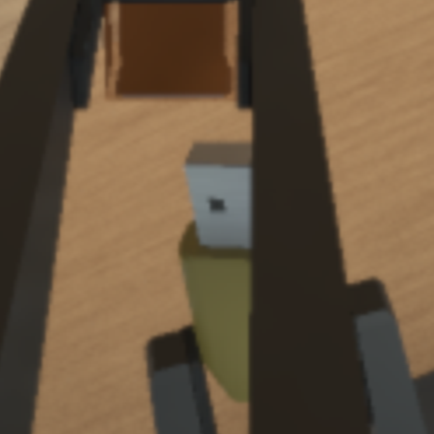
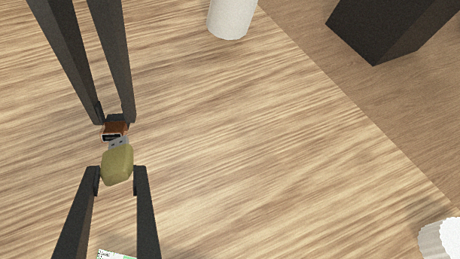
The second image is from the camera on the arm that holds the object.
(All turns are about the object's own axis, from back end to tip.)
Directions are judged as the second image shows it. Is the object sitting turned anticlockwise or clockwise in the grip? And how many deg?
24° anticlockwise
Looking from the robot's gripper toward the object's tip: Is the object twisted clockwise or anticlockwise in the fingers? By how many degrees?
24° anticlockwise
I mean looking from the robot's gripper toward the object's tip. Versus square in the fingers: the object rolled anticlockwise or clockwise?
Anticlockwise
